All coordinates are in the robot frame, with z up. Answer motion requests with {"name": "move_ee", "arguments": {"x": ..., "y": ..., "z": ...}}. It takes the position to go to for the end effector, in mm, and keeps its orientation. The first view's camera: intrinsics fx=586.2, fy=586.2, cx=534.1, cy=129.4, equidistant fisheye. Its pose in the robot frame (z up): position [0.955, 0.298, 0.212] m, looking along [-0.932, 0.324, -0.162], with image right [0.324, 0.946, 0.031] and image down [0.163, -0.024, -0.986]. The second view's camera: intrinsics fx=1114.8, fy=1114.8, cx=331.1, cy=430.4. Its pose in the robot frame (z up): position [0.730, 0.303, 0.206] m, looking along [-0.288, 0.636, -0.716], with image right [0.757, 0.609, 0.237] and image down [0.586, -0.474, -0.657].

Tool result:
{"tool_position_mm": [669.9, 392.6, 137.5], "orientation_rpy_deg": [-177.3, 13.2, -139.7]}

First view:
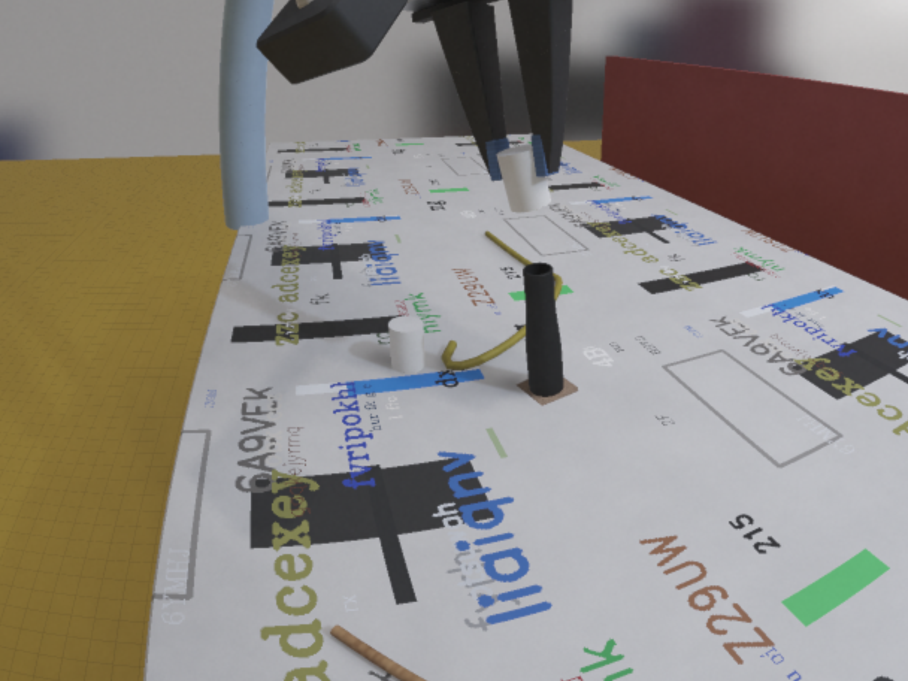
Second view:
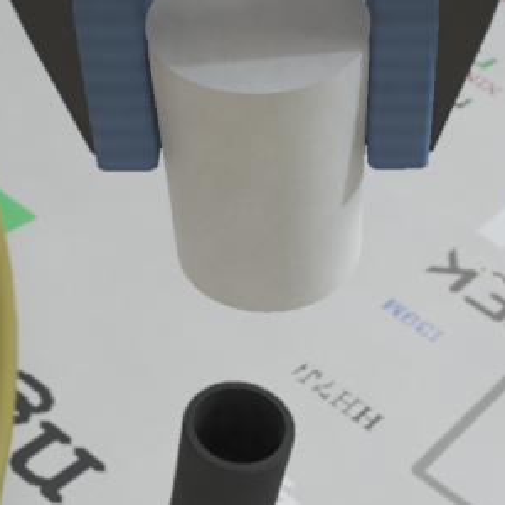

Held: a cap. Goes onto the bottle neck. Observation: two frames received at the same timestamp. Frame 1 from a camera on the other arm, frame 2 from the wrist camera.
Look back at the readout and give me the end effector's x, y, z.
[669.9, 392.6, 137.5]
